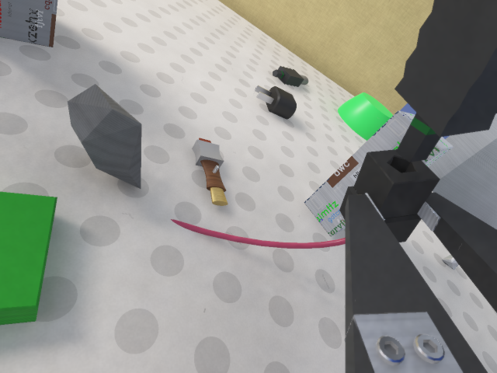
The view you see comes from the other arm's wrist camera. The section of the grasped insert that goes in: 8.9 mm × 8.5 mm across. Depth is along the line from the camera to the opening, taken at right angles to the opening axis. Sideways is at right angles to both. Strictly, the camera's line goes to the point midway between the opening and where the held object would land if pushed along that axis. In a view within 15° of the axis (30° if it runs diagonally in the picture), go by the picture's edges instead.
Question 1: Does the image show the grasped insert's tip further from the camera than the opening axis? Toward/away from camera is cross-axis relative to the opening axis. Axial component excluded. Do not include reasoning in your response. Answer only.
No

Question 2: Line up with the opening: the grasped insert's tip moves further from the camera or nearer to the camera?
Further

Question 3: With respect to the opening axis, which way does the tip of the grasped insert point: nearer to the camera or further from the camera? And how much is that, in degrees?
7° further

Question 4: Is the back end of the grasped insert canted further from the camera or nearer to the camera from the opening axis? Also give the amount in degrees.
7° nearer

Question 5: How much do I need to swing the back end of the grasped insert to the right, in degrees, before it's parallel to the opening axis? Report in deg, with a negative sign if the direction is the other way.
-2
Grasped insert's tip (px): (410, 153)
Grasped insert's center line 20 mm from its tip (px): (443, 98)
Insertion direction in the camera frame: [-0.02, 0.73, 0.69]
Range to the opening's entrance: 11.2 cm
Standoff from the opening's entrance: 8 mm
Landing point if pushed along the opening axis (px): (400, 173)
